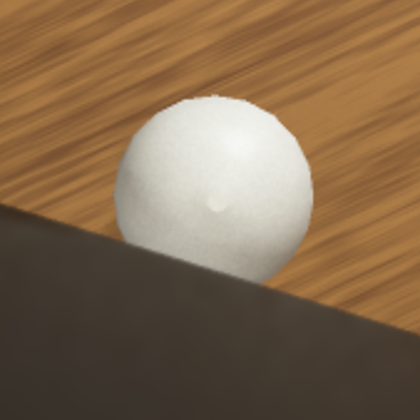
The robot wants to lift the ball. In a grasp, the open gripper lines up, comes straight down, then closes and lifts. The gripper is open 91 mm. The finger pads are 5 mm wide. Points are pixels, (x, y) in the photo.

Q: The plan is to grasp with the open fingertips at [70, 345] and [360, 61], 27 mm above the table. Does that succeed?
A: Yes.
